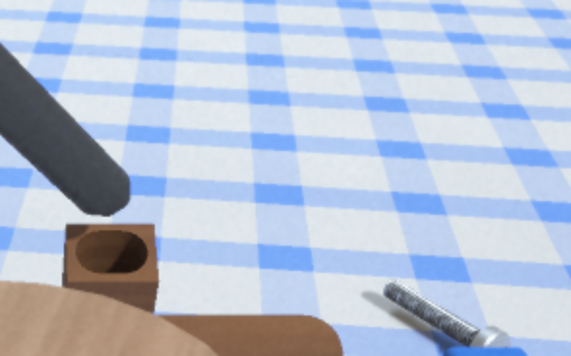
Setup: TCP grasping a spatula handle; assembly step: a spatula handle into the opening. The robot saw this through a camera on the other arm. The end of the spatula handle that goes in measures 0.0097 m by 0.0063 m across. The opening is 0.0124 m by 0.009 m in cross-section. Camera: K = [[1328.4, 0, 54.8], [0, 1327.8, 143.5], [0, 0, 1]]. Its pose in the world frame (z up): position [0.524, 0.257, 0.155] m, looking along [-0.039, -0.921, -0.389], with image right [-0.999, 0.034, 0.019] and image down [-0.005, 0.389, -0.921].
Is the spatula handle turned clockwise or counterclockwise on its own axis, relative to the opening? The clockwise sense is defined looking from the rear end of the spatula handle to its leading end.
Counterclockwise
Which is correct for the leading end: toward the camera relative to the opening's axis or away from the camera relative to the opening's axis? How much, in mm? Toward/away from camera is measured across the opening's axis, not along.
Away, 1.9 mm
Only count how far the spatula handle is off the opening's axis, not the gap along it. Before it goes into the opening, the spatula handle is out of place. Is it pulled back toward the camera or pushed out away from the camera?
Pushed out
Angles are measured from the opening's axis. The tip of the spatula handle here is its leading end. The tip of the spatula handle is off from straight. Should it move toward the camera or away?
toward
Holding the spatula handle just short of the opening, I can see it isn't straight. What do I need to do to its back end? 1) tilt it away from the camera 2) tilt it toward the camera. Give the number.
1
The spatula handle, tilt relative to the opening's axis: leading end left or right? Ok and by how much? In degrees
Right, 30°
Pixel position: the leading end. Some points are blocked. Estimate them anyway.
(115, 202)
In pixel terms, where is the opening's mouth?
(111, 251)
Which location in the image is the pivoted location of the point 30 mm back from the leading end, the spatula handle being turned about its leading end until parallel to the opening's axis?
(128, 78)
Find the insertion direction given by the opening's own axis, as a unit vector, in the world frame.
[0.00, -0.45, -0.89]
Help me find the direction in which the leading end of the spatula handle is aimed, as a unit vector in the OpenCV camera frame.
[0.48, 0.48, 0.73]
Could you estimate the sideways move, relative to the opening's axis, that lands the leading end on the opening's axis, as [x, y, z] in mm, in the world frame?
[0.0, 1.8, -0.9]
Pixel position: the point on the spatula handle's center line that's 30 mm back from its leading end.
(23, 113)
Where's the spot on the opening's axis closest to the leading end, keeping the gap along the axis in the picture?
(116, 212)
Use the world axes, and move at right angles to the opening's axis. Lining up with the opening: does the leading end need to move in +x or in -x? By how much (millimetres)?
0.0 mm
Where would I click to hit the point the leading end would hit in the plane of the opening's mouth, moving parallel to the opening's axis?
(110, 242)
